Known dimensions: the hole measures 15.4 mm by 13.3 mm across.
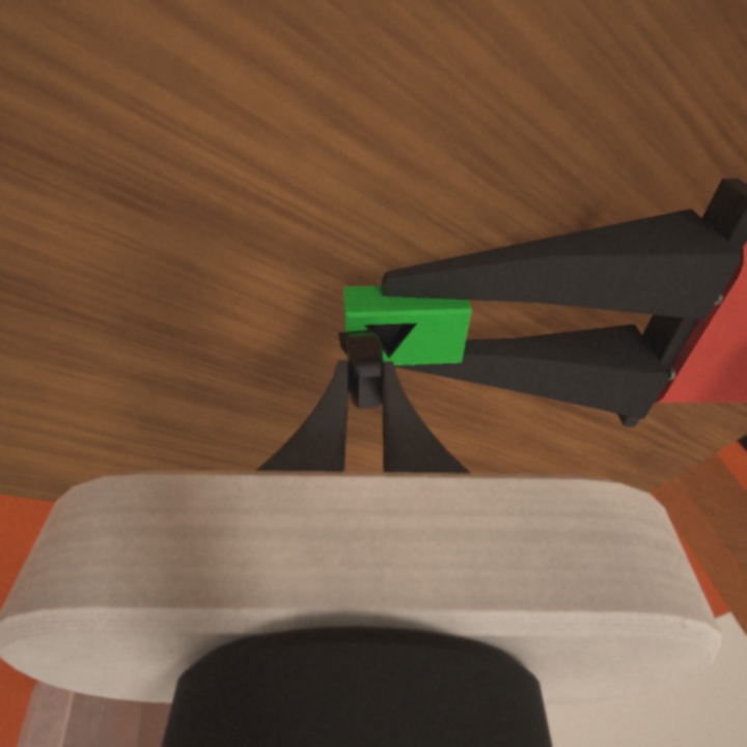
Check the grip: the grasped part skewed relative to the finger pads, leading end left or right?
Left
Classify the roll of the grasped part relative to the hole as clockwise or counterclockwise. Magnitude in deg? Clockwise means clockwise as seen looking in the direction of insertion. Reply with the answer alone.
0 degrees
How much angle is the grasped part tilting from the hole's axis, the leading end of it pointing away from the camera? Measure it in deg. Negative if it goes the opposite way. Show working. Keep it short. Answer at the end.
Leading end at (357, 339)
20 mm back along its center line: (366, 378)
If it were straight, that would be at (360, 381)
The difference has a component of 1.7 px toward the camera
At about 2.36 px/mm, that's 1.7 / 2.36 = 0.7 mm
Its back end leans asin(0.7 / 20) = 2° that way, so its leading end points away from the camera
=> 2
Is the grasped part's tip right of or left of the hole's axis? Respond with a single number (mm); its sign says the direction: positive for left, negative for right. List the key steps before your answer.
Leading end at (357, 339), hole at (390, 336)
Gap along the axis ≈ 1.1 mm
Pushed straight in, it lands at (357, 337)
Its miss has a component of 32.8 px left
Scale that way ≈ 2.97 px/mm
Offset = 32.8 / 2.97 = 11.0 mm
=> 11.0
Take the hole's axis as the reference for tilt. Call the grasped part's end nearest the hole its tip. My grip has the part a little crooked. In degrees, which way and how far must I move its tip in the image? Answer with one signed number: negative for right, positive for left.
-5°
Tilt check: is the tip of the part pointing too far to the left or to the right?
left
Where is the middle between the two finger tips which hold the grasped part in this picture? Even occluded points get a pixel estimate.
(365, 374)
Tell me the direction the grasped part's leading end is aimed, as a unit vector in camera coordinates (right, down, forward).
[-0.16, -0.65, 0.75]
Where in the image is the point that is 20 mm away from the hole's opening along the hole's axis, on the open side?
(396, 377)
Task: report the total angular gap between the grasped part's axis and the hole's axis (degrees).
6
